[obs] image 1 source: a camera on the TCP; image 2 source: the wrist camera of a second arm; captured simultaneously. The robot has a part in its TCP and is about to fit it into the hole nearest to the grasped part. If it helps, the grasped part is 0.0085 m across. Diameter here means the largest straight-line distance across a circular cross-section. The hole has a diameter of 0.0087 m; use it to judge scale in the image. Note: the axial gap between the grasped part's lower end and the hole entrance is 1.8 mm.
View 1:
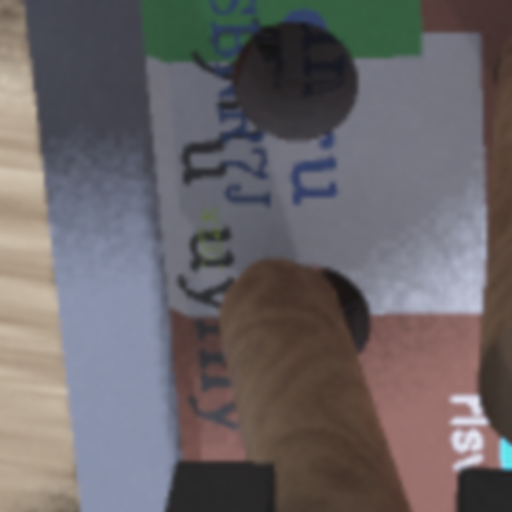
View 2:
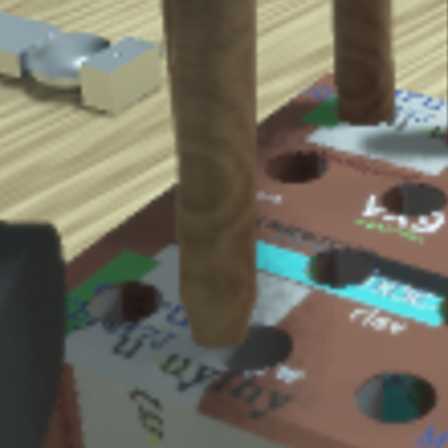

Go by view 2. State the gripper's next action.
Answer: Tilt the part's back end 4° left and 12° toward the camera, pivoting on its tip. Move the part 4 mm right. Then guide it straight in.
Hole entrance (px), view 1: [311, 320]
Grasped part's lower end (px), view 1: [273, 294]
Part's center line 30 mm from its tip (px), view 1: [320, 463]
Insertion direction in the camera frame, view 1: [0.07, -0.42, 0.90]
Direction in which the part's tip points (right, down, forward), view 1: [-0.13, -0.34, 0.93]
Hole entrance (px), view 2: [254, 347]
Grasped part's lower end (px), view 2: [219, 338]
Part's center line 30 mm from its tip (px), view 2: [215, 73]
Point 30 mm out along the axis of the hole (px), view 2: [235, 106]
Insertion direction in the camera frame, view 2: [0.02, 0.88, 0.48]
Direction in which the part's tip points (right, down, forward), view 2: [-0.02, 0.96, 0.29]
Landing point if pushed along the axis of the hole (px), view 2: [220, 351]
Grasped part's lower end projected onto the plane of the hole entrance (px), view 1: [275, 284]

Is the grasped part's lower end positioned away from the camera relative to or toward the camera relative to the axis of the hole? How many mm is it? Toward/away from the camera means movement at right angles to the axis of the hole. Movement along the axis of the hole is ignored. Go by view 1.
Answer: Toward, 2 mm
